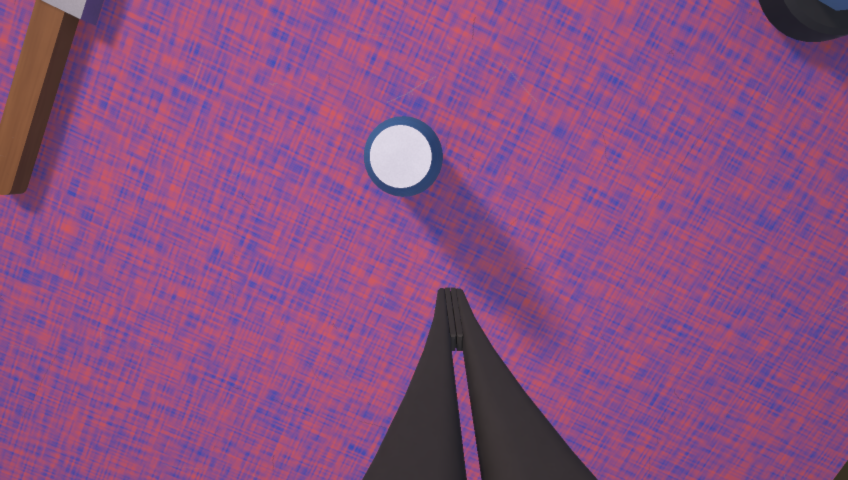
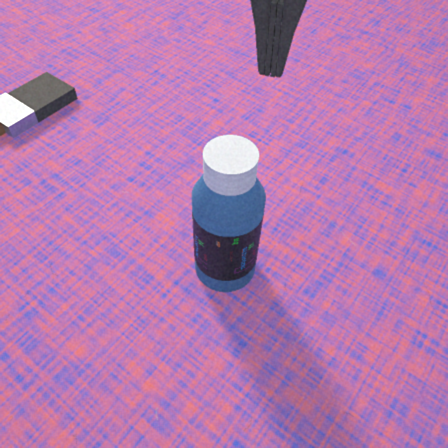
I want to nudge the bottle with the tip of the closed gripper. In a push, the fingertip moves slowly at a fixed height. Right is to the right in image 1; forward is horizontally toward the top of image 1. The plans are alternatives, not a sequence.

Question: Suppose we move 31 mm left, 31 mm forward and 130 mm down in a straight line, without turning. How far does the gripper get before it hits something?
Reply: About 103 mm

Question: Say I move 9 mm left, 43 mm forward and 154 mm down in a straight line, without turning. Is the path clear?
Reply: No.

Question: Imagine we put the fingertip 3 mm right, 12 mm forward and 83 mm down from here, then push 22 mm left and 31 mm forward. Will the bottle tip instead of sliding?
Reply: Yes.

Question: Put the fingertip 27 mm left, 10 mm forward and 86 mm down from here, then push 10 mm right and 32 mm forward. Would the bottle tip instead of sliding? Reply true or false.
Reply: true

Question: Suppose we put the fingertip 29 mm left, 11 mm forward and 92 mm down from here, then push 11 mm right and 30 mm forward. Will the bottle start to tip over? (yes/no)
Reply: yes

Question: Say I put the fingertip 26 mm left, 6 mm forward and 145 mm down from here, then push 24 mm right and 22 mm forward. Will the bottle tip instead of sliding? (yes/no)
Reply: no
